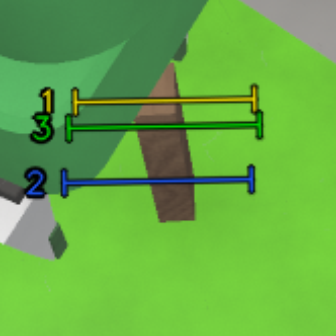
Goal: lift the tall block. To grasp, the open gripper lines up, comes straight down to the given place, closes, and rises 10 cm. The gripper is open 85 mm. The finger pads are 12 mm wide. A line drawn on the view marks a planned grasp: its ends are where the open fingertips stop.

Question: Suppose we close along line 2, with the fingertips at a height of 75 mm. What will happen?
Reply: The fingers miss it, and close on air.
